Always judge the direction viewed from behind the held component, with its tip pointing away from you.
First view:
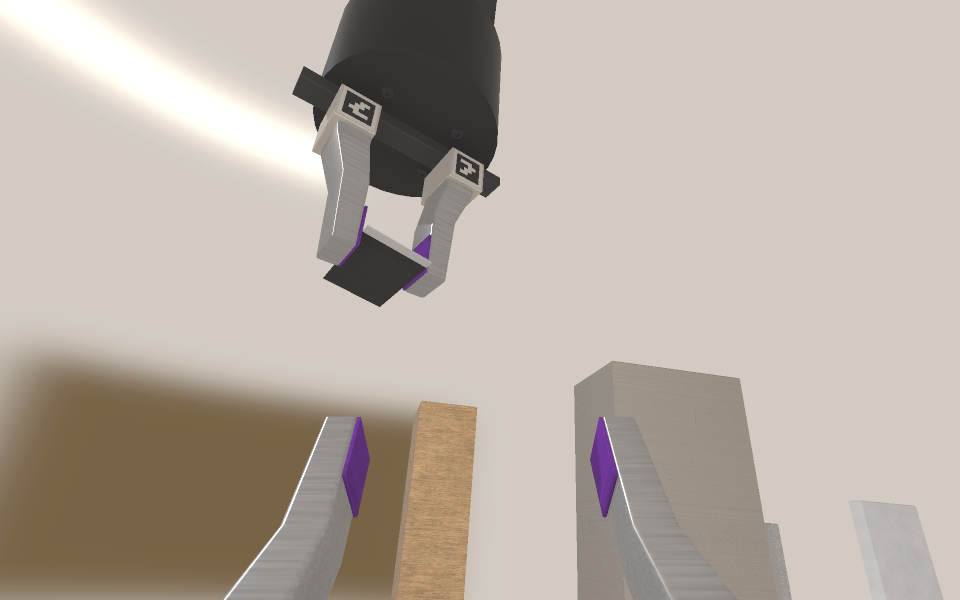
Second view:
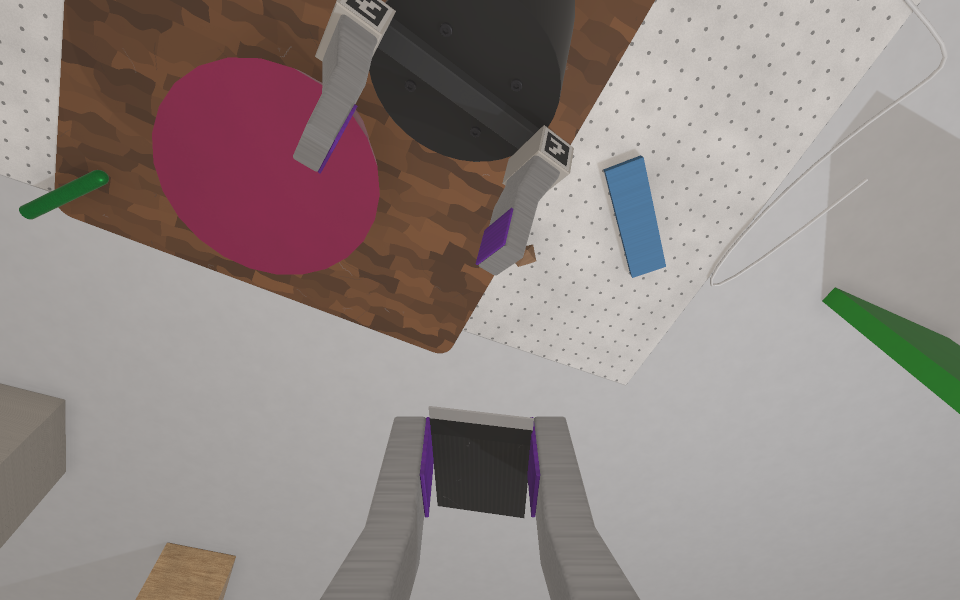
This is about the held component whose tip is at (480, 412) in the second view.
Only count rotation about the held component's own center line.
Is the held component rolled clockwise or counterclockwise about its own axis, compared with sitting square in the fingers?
counterclockwise
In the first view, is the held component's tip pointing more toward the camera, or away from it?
toward
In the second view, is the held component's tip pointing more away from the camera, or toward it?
toward
